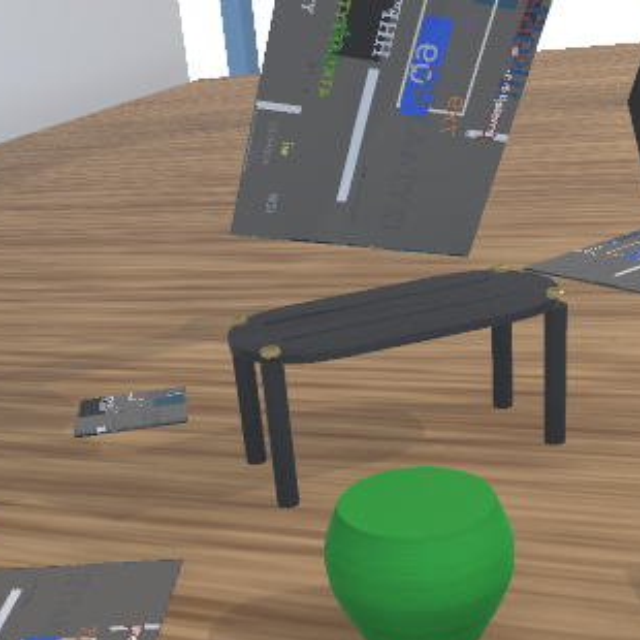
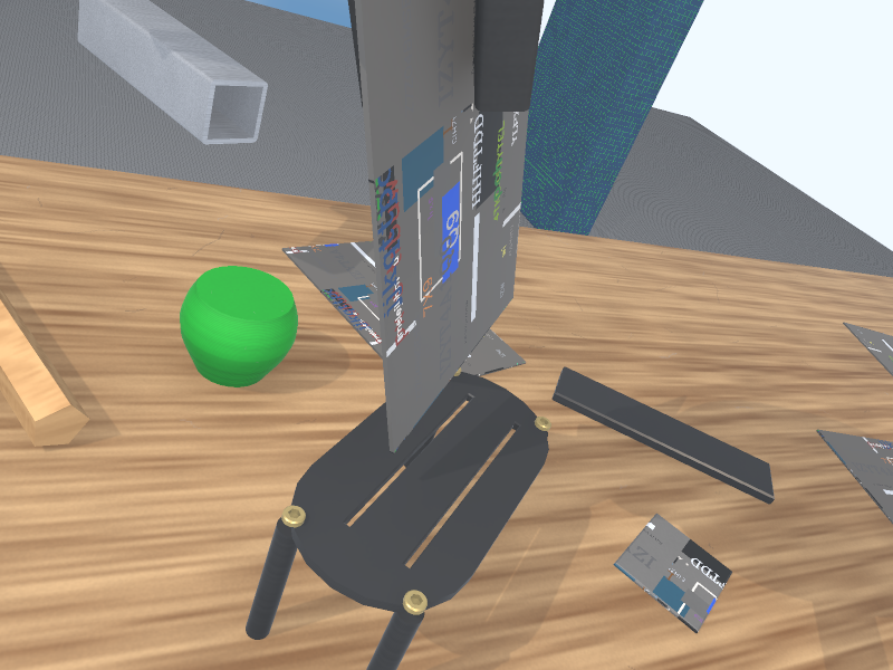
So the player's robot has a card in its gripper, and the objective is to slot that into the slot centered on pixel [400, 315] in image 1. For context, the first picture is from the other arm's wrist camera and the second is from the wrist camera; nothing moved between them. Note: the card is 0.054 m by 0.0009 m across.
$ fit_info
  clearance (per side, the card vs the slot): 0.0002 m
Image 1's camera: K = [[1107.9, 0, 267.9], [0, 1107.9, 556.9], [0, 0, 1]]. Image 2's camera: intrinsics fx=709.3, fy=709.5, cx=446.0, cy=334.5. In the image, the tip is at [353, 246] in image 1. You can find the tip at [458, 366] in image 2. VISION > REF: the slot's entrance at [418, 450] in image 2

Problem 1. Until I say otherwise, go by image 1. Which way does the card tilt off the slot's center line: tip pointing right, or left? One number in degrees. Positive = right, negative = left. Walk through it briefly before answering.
Tip at [353, 246]
30 mm back along its center line: [392, 97]
If it were straight, that would be at [341, 91]
The difference has a component of 50.7 px right
At about 5.21 px/mm, that's 50.7 / 5.21 = 9.7 mm
Its rear end leans asin(9.7 / 30) = 19° that way, so its tip points left
Answer: -19
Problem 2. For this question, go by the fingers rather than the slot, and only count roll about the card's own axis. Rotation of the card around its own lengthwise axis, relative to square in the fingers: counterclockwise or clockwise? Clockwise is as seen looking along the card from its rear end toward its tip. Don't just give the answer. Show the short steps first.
Across its tip, its midline runs from [236, 235] to [461, 256]
Square in the fingers, that would run from [268, 262] to [427, 232]
So it's rolled about 29° clockwise
Answer: clockwise
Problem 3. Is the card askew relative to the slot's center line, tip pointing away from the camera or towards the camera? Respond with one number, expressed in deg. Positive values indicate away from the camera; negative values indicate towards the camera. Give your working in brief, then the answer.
If it were straight, the card would be seen about 77° from end-on
It's seen about 70° from end-on
Its rear end leans 77 - 70 = 7° towards the camera, so its tip points away from the camera
Answer: 7
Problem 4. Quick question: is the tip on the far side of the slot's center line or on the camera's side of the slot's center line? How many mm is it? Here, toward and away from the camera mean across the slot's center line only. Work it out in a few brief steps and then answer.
Image 1: tip at [353, 246], slot at [400, 315]
Image 2: tip at [458, 366], slot at [418, 450]
Let g be the gap along the axis, d the offset away from image 1's camera, and s the offset to the right in image 1
s ≈ -8.8 mm
In image 1 it looks 14.9 mm out along the axis: 0.96 g + 0.29 d + 0.01 s = 14.9
In image 2 it looks 0.9 mm across the axis (right is positive): 0.83 d - 0.56 s = 0.9
Solving: g = 17.1 mm, d = -4.9 mm
Answer: 4.9 mm to the camera's side
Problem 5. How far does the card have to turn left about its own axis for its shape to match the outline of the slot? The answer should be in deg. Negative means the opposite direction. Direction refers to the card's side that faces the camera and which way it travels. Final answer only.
1
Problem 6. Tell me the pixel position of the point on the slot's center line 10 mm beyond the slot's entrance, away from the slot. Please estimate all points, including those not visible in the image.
[397, 269]
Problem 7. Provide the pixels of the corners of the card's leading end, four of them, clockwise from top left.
[236, 234], [460, 255], [462, 257], [237, 236]
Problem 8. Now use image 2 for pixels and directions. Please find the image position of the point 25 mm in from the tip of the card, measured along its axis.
[460, 271]
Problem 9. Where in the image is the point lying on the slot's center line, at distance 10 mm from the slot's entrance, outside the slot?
[432, 416]
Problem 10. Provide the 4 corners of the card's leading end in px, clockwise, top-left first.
[507, 300], [510, 301], [397, 449], [393, 447]
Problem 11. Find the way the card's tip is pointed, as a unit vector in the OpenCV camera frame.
[0.00, 0.75, 0.66]
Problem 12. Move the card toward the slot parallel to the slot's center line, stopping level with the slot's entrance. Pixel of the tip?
[433, 424]
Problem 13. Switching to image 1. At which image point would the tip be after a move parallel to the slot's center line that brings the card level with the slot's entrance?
[359, 325]
